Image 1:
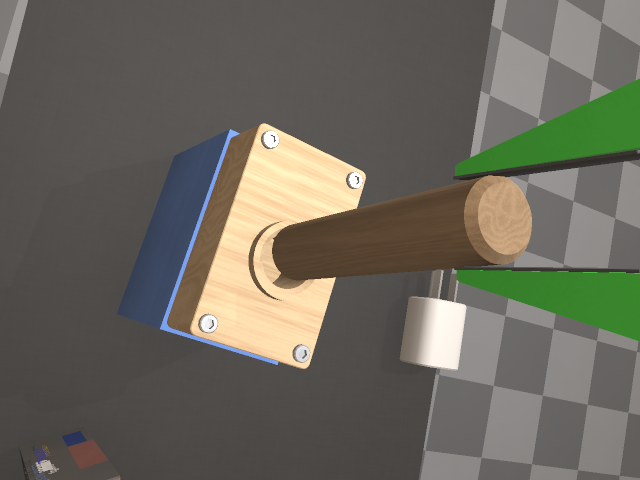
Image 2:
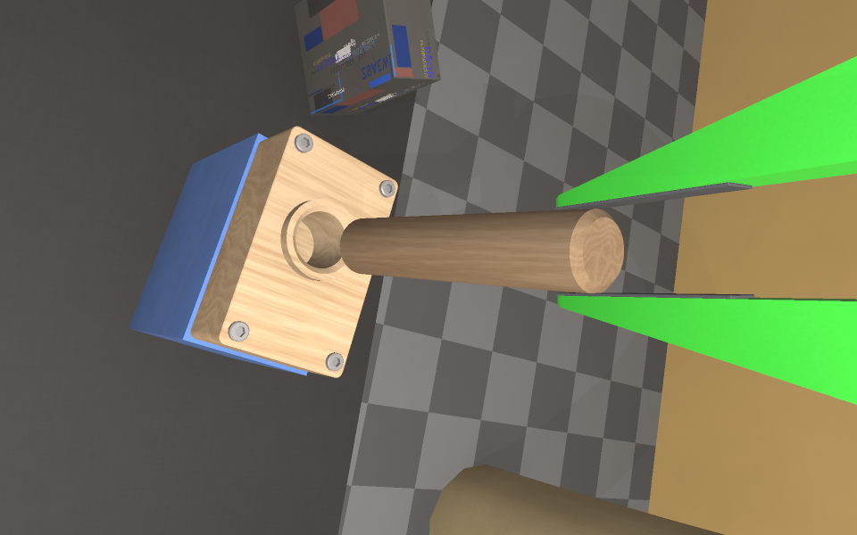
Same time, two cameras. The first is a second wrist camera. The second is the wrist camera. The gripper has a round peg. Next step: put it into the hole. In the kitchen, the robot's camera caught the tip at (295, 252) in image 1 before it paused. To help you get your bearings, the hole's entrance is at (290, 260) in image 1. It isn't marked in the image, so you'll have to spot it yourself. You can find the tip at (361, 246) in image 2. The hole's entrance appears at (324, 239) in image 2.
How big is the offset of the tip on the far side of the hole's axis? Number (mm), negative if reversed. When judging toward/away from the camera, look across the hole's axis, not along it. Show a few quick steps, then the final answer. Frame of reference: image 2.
Image 2: tip at (361, 246), hole at (324, 239)
Image 1: tip at (295, 252), hole at (290, 260)
Let g be the gap along the axis, d the offset away from image 2's camera, and s the offset downward in image 2
s ≈ 3.8 mm
In image 2 it looks 12.4 mm out along the axis: 0.49 g + 0.87 d - 0.01 s = 12.4
In image 1 it looks 1.6 mm out along the axis: 0.44 g - 0.89 d - 0.13 s = 1.6
Solving: g = 15.7 mm, d = 5.4 mm
Final answer: 5.4
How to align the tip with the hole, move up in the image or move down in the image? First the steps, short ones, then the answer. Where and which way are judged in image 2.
Tip at (361, 246), hole at (324, 239)
Gap along the axis ≈ 15.7 mm
Pushed straight in, it lands at (338, 248)
Its miss has a component of 10.2 px down in the image
Scale that way ≈ 2.71 px/mm
Offset = 10.2 / 2.71 = 3.8 mm
Final answer: Up
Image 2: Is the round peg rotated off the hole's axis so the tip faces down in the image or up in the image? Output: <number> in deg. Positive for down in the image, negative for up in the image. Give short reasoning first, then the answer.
Tip at (361, 246)
50 mm back along its center line: (454, 248)
If it were straight, that would be at (454, 237)
The difference has a component of 11.0 px down in the image
At about 3.45 px/mm, that's 11.0 / 3.45 = 3.2 mm
Its rear end leans asin(3.2 / 50) = 4° that way, so its tip points up in the image
Final answer: -4
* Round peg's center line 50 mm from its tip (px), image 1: (374, 239)
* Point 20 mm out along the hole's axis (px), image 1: (316, 261)
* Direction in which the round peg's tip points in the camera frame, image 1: [-0.48, 0.09, 0.87]
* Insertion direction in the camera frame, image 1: [-0.48, 0.03, 0.88]
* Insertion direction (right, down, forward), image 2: [-0.63, 0.02, 0.78]
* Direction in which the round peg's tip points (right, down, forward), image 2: [-0.63, -0.04, 0.78]
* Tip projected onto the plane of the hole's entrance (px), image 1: (276, 252)
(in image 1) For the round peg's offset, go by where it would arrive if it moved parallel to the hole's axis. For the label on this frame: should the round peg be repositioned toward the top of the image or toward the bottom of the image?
Bottom
